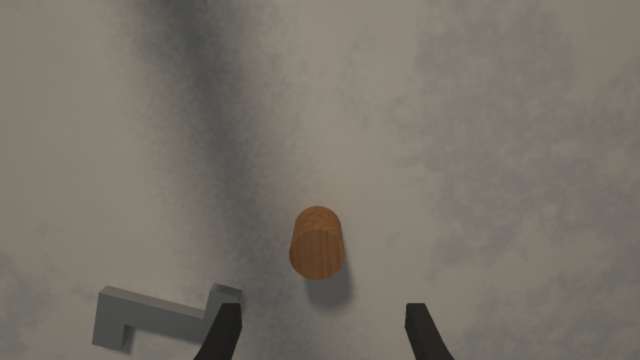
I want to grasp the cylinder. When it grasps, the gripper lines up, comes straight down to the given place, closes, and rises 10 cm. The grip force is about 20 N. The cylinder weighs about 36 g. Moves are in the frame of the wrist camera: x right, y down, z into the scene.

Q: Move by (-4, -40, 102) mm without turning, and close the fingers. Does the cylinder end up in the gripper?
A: No
